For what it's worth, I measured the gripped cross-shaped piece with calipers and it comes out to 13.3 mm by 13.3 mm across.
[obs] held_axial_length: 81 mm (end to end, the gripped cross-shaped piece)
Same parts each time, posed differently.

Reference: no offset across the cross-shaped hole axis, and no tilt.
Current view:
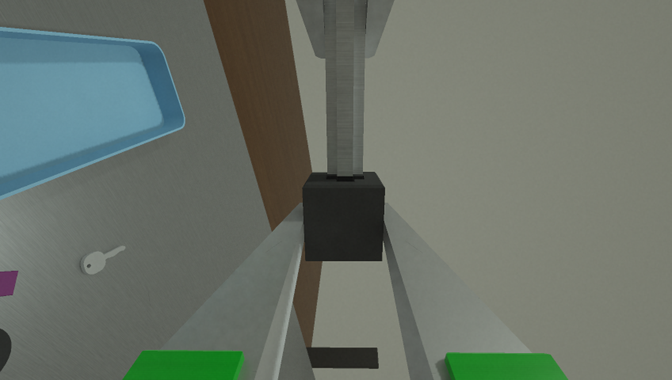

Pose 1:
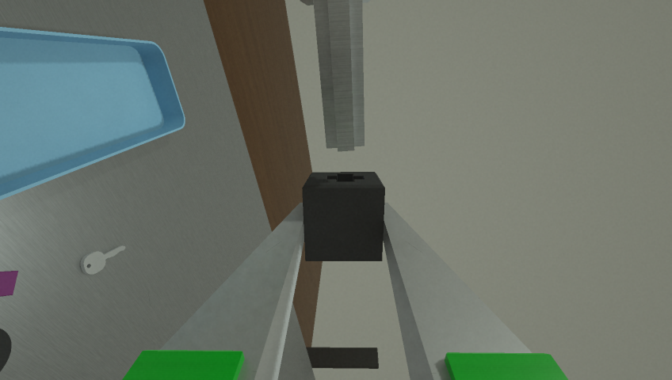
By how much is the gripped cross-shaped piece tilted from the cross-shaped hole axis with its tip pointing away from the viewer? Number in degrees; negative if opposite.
13
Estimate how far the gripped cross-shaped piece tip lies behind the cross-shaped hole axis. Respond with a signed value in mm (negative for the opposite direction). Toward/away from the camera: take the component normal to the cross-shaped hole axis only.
-5.0
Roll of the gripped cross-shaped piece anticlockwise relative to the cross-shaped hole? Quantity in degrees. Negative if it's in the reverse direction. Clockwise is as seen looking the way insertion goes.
2
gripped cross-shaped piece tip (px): (345, 144)
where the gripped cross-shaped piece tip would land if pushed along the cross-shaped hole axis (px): (345, 180)

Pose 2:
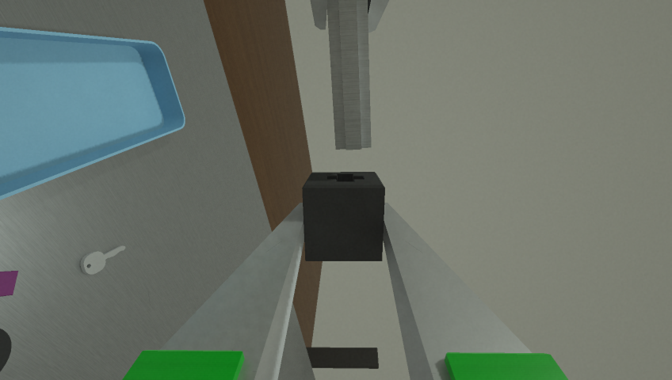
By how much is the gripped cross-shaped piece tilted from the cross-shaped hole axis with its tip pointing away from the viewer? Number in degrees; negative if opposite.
0
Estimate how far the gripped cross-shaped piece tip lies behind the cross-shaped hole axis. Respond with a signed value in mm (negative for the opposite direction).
1.8
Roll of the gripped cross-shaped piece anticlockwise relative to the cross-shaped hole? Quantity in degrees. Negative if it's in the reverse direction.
0
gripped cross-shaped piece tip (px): (353, 147)
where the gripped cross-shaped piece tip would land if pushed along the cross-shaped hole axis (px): (352, 176)

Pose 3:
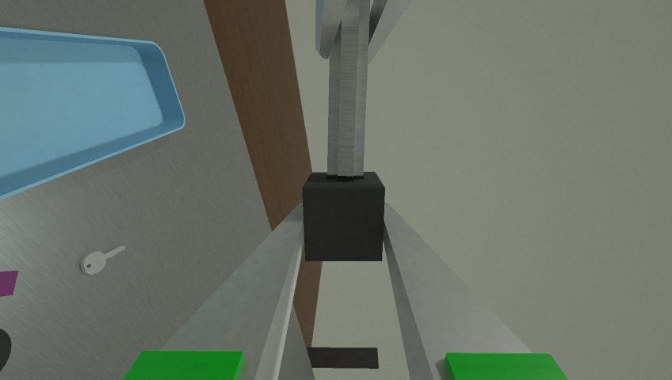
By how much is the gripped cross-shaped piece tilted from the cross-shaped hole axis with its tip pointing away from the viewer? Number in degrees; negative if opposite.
-7
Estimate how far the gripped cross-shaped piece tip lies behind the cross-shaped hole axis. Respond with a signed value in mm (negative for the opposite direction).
-2.0
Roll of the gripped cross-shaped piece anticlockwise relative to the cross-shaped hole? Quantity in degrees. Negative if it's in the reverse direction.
1
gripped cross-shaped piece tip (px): (344, 174)
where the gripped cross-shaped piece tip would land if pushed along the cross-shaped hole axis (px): (344, 178)

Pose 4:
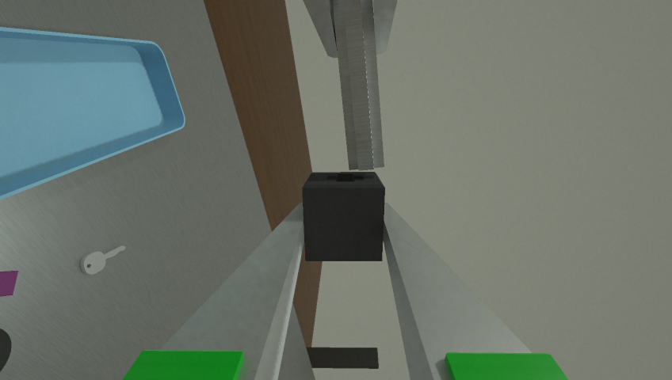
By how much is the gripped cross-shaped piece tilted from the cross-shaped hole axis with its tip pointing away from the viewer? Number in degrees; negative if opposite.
-3
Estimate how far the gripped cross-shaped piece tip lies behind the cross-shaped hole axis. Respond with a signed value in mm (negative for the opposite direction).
1.4
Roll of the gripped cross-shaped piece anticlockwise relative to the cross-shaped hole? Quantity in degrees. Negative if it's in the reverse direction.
-7
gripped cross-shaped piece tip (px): (366, 167)
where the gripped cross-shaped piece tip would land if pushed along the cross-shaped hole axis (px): (366, 176)

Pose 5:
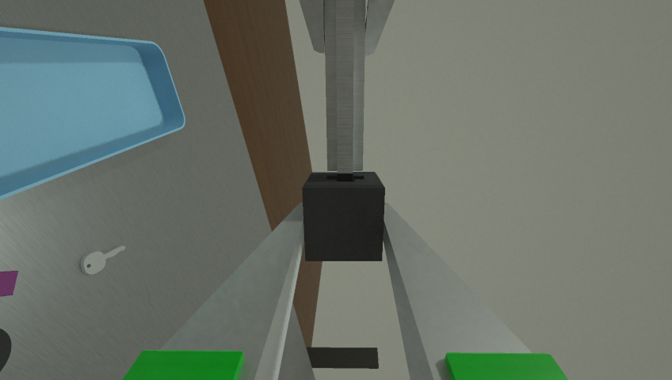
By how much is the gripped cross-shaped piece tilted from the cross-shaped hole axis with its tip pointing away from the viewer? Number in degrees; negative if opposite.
0
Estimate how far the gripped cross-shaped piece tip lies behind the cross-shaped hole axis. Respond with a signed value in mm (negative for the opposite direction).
0.0
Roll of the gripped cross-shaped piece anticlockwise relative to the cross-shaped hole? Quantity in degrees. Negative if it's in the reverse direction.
0
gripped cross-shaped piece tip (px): (345, 169)
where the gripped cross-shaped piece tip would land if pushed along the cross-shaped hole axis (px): (345, 177)

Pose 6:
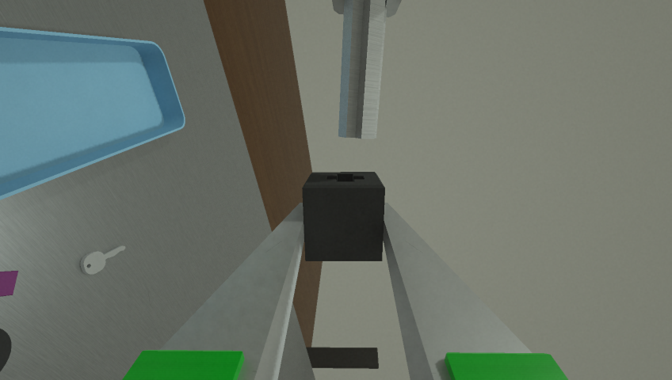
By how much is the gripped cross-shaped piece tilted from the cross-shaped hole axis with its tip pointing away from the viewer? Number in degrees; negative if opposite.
0
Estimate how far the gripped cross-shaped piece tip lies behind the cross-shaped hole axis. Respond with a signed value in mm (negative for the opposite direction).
0.5
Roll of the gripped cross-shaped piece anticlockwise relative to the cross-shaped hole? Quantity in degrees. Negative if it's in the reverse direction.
31
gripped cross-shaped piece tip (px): (357, 137)
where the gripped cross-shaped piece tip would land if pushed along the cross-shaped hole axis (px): (356, 177)

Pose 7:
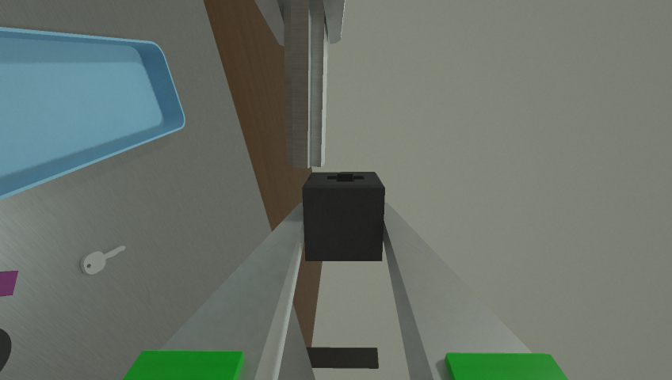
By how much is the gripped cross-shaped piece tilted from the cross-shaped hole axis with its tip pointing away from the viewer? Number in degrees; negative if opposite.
3
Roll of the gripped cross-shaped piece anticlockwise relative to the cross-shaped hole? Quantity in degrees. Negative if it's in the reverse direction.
-10
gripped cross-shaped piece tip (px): (305, 164)
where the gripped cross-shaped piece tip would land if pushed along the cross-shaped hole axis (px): (306, 177)
